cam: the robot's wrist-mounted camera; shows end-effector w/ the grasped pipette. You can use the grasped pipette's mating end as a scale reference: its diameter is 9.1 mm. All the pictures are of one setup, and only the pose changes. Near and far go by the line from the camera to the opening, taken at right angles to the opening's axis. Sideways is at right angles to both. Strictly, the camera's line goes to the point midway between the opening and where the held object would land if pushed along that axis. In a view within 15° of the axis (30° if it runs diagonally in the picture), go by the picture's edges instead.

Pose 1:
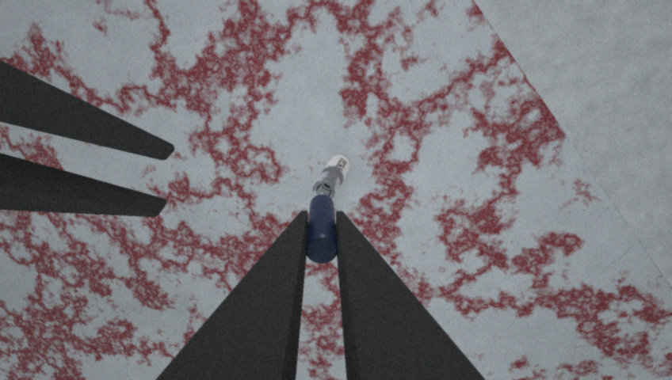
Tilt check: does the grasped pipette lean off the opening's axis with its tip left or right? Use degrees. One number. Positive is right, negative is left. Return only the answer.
-9
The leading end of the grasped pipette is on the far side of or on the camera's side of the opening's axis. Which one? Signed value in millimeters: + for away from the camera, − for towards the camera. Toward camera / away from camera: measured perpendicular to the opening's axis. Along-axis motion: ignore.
2
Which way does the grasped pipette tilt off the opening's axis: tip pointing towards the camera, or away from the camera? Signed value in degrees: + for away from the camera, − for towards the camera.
6
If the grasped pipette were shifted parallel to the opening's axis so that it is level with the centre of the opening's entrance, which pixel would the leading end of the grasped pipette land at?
(322, 193)
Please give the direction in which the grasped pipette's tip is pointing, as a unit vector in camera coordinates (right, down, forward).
[-0.04, -0.29, 0.95]

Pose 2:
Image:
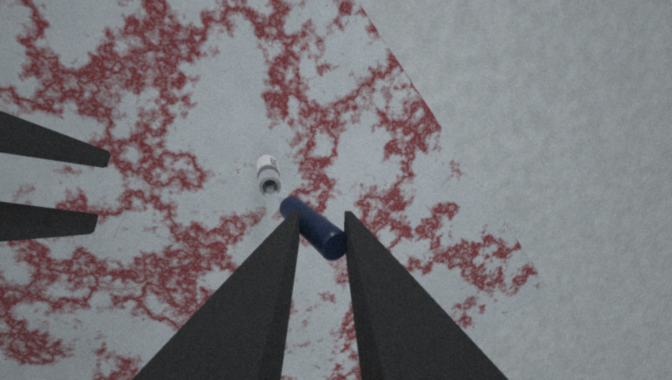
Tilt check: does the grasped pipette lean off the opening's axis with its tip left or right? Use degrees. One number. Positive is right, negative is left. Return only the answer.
-15
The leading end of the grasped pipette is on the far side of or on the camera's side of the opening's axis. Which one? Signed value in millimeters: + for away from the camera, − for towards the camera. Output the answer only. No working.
1
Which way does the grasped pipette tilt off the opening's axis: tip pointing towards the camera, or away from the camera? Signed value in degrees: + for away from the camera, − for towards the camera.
-2
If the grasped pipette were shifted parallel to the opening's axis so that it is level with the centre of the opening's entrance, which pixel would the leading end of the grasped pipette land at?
(276, 187)
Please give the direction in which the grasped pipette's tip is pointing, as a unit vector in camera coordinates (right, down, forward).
[-0.48, -0.26, 0.84]

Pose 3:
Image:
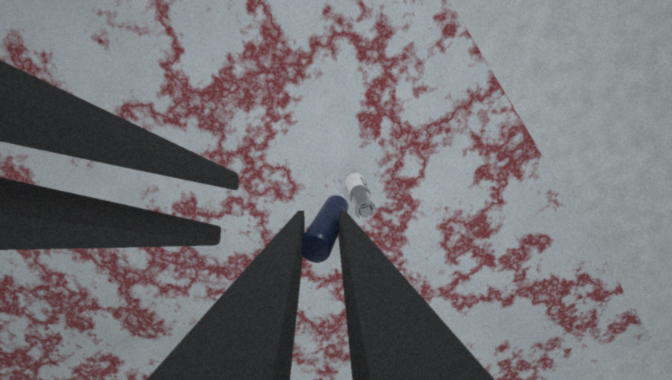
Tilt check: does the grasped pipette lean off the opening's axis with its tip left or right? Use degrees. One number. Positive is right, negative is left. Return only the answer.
12
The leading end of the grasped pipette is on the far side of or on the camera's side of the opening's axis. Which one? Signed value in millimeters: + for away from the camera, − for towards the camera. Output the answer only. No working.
-20
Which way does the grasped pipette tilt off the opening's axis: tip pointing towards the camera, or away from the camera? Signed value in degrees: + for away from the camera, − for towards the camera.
4
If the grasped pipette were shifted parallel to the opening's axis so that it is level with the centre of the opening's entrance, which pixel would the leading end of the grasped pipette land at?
(341, 188)
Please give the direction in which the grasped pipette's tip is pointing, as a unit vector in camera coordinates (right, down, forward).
[0.17, -0.28, 0.95]

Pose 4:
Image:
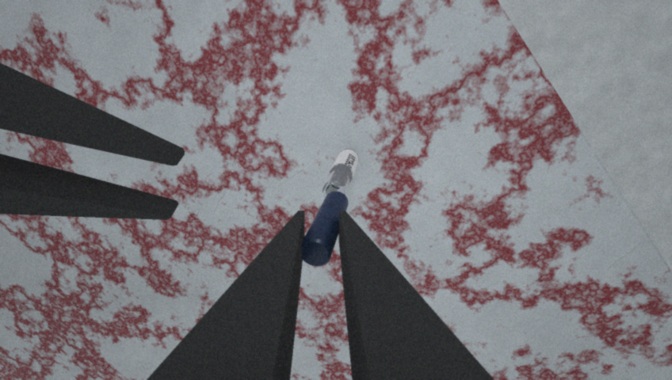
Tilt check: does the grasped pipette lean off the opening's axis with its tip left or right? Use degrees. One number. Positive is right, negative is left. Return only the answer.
1
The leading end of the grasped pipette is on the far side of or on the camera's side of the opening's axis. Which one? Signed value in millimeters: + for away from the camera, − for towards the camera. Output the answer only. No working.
-5
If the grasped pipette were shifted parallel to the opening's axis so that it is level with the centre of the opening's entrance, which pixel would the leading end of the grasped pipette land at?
(342, 187)
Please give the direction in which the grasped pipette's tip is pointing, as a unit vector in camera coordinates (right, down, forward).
[0.17, -0.37, 0.91]

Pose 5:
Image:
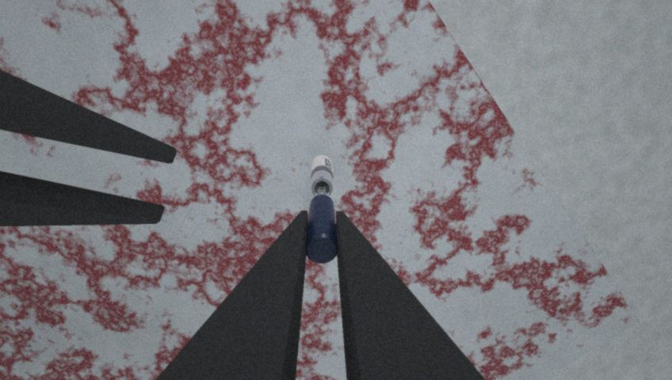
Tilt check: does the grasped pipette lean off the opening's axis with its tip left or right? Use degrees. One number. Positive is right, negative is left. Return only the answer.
0
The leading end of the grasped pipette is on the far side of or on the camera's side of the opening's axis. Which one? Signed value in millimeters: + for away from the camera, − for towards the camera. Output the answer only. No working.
0
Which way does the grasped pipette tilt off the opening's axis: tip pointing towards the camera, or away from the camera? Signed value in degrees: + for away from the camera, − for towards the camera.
0
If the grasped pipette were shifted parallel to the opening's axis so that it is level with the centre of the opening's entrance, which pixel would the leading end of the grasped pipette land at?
(322, 188)
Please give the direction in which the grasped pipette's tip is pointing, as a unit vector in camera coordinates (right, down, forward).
[-0.04, -0.29, 0.95]
